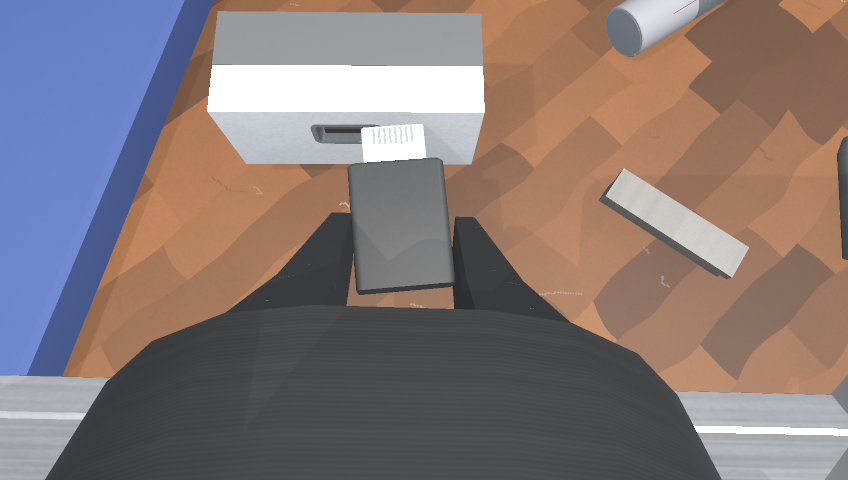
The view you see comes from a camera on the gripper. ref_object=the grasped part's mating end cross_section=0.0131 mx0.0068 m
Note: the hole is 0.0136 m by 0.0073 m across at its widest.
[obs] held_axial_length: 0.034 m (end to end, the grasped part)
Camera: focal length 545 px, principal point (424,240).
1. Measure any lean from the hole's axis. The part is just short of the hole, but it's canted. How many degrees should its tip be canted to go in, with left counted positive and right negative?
-5°
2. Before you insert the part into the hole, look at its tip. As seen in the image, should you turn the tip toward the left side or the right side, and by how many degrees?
The right side, 5 degrees
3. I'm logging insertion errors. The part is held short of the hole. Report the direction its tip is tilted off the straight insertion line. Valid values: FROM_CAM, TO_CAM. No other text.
TO_CAM
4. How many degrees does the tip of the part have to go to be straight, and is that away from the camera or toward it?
4°, away from the camera
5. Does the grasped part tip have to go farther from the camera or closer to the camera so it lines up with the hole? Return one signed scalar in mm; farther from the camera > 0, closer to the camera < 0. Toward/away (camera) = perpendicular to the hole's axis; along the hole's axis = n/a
+4
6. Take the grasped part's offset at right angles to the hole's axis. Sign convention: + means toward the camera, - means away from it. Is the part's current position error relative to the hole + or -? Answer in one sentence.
The error is +.
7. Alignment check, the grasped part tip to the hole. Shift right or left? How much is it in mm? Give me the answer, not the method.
left, 9 mm
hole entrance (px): (348,134)
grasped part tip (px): (392,131)
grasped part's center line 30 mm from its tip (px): (404,269)
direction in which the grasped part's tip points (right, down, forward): [-0.09, -0.98, 0.19]
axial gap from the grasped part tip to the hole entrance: 1 mm
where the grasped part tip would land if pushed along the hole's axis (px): (392,127)
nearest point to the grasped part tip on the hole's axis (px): (348,138)
